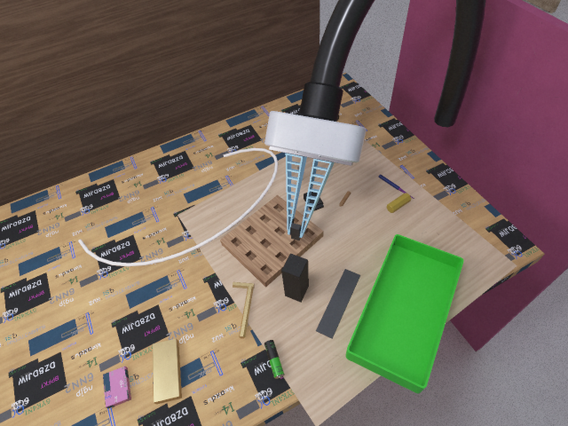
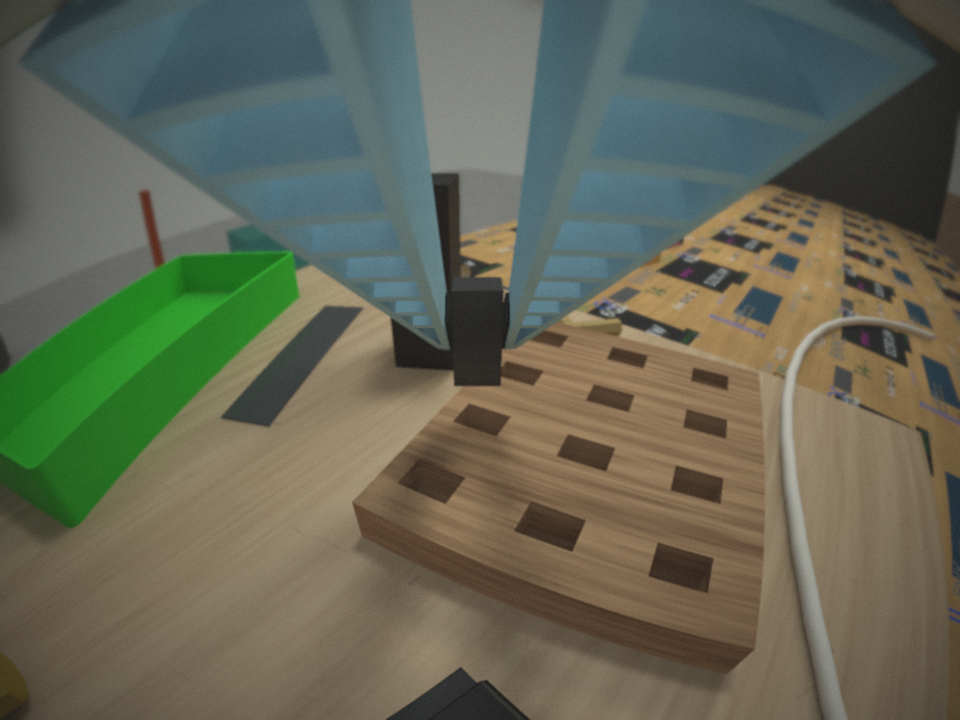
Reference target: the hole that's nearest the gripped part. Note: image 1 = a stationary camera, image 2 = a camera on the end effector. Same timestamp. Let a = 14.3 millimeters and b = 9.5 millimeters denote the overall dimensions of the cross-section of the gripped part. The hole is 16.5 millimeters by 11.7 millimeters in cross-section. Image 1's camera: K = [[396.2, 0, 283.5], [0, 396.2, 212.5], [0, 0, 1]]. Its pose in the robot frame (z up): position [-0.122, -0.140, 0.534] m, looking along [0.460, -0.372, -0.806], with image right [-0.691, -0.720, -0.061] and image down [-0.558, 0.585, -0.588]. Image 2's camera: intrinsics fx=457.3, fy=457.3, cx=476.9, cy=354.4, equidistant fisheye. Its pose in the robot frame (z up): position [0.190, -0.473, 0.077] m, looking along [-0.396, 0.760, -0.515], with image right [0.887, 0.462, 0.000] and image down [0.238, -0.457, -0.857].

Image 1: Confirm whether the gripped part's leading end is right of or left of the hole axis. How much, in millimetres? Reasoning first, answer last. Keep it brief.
Tip at (296, 237), hole at (295, 244)
Gap along the axis ≈ 18.5 mm
Pushed straight in, it lands at (296, 243)
Its miss has a component of 1.4 px right
Scale that way ≈ 0.61 px/mm
Offset = 1.4 / 0.61 = 2.3 mm
Final answer: Right, 2.3 mm

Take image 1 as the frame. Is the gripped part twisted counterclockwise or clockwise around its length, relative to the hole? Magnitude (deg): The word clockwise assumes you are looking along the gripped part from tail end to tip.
Counterclockwise, 28 degrees

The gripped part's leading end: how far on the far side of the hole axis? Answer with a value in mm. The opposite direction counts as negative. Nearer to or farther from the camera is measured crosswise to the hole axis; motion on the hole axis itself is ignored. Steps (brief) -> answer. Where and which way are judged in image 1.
Image 1: tip at (296, 237), hole at (295, 244)
Image 2: tip at (477, 378), hole at (482, 419)
Let g be the gap along the axis, d the offset away from image 1's camera, and s the offset to the right in image 1
s ≈ 2.3 mm
In image 1 it looks 11.1 mm out along the axis: 0.52 g + 0.85 d = 11.1
In image 2 it looks 12.8 mm out along the axis: 0.78 g - 0.59 d - 0.23 s = 12.8
Solving: g = 18.4 mm, d = 1.8 mm
Final answer: +1.8

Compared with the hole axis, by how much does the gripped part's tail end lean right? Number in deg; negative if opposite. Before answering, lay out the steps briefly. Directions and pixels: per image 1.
Tip at (296, 237)
30 mm back along its center line: (295, 226)
If it were straight, that would be at (295, 226)
The difference has a component of 0.0 px right
At about 0.65 px/mm, that's 0.0 / 0.65 = 0.0 mm
Its tail end leans asin(0.0 / 30) = 0° that way
Final answer: 0

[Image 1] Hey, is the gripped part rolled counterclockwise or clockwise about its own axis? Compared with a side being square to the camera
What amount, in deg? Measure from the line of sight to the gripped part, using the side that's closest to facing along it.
Unclear from this view: somewhere between 46 degrees clockwise and 15 degrees clockwise. A closer look or another angle would help.

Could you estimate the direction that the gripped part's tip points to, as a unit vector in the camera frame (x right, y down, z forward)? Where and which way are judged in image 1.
[0.06, 0.59, 0.81]

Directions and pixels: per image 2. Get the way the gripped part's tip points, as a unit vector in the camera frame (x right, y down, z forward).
[0.00, 0.86, 0.52]

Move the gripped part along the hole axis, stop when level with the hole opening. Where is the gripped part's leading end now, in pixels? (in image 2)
(477, 423)

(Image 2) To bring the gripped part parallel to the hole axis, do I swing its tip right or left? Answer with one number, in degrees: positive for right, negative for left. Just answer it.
0

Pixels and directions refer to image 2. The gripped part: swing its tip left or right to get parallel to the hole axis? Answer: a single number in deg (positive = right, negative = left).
0
